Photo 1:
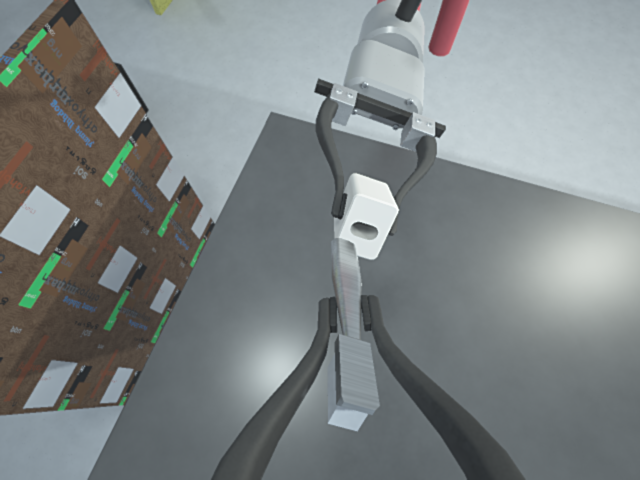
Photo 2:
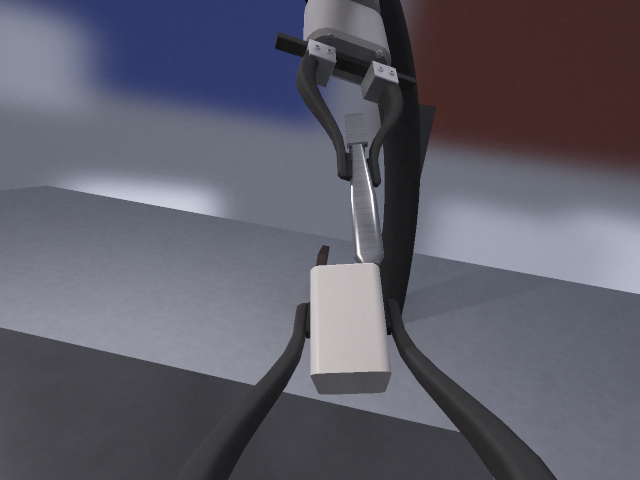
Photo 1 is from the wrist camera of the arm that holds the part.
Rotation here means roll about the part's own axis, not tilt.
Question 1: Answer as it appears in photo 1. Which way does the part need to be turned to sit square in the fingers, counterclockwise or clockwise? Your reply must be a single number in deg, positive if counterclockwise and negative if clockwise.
+25.4
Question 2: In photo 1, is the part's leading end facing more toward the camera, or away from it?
away
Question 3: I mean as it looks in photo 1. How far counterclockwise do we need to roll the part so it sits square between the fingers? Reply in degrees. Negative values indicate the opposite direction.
+25.4
